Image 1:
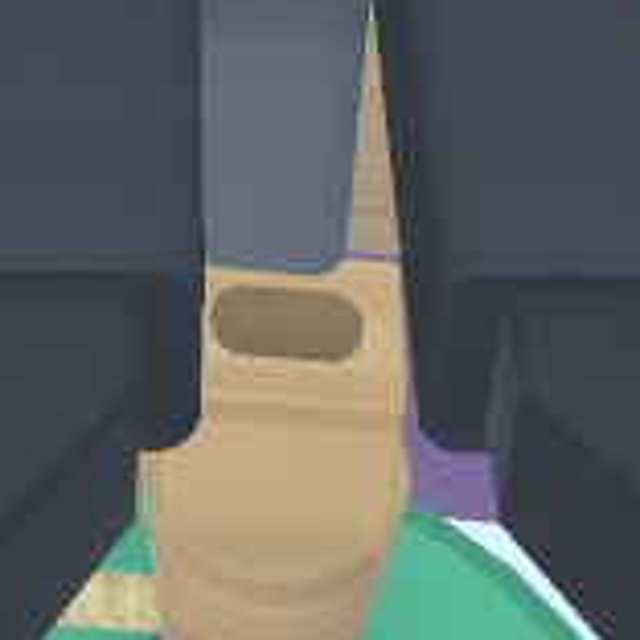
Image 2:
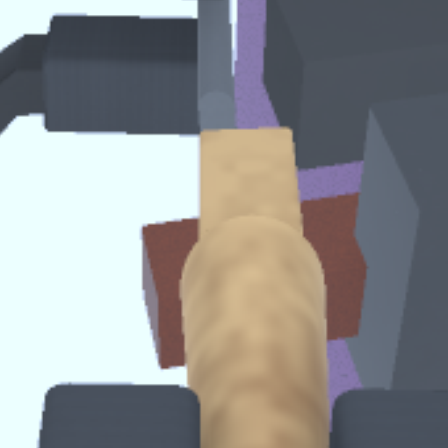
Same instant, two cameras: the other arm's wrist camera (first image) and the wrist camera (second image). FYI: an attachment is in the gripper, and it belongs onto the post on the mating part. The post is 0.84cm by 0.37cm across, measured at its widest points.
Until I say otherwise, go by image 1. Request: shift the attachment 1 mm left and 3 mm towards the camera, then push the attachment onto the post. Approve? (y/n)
Yes. It's already straight, so go ahead.
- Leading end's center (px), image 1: x=286, y=323
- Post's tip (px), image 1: x=265, y=236
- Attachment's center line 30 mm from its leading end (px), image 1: x=261, y=598
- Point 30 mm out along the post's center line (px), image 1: x=247, y=541
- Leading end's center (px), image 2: x=247, y=184
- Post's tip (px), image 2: x=217, y=125
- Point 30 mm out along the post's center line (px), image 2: x=223, y=337
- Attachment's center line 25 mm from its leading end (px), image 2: x=258, y=389
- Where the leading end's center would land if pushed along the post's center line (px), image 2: x=242, y=112
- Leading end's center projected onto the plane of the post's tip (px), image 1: x=296, y=191
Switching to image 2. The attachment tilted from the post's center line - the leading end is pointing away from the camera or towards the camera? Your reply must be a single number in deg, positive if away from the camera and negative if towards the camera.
-1
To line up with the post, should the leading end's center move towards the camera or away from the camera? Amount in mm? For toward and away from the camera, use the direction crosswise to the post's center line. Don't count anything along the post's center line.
Away, 2 mm
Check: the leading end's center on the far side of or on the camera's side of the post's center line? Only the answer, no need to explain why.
Camera's side
